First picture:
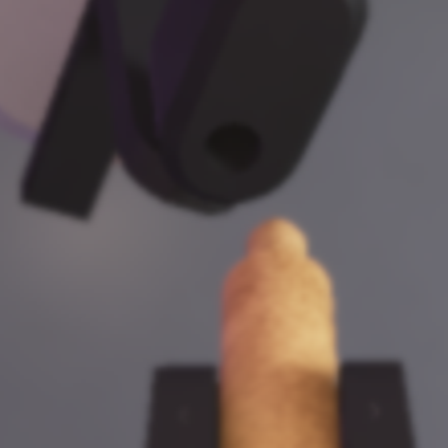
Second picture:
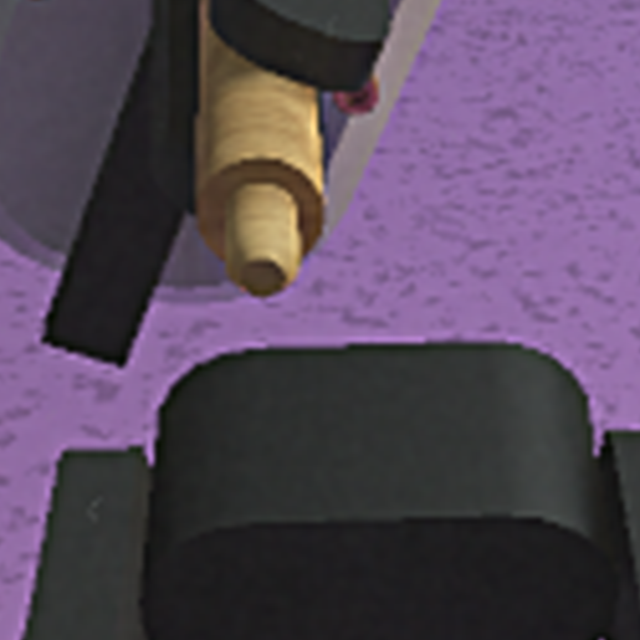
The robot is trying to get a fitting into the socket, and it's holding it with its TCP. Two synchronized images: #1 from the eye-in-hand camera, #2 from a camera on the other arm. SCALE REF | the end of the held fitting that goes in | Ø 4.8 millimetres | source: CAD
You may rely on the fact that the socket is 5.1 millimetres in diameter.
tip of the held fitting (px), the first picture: (275, 233)
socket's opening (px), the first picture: (233, 148)
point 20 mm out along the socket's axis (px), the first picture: (259, 287)
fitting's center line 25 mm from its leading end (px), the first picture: (280, 438)
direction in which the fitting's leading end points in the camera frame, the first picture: [-0.03, -0.69, 0.73]
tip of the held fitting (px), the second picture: (262, 278)
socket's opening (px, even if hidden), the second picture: (272, 420)
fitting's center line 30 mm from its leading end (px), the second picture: (256, 79)
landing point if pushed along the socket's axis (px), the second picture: (258, 383)
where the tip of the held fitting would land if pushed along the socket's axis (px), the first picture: (260, 163)
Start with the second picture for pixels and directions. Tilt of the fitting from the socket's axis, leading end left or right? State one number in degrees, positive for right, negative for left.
+2
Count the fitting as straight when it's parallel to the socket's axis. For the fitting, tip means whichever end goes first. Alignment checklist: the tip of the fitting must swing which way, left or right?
left
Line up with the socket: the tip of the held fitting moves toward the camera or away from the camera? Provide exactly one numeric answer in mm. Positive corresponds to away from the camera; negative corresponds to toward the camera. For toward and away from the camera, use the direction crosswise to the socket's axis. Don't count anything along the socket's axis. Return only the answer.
+2.8
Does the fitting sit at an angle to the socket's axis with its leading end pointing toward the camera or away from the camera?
toward
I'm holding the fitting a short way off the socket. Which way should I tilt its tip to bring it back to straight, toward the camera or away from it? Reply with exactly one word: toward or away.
away
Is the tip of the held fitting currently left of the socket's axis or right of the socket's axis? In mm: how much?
left, 0.9 mm
